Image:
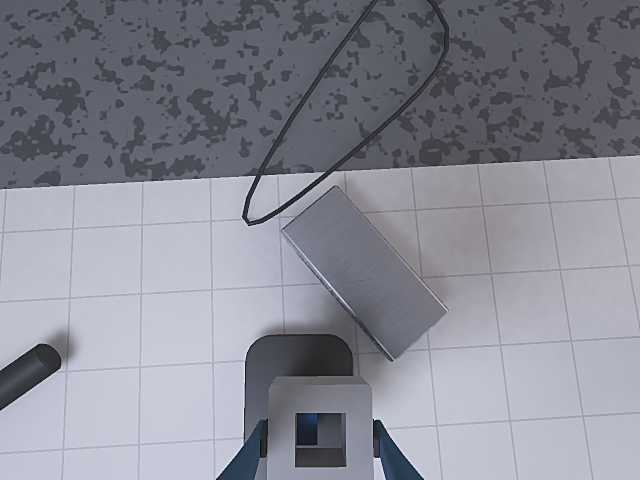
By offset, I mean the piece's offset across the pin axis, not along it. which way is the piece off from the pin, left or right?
right
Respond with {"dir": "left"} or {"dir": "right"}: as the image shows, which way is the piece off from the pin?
{"dir": "right"}
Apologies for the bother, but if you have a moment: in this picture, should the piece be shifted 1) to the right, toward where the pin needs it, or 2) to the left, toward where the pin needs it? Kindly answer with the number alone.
2
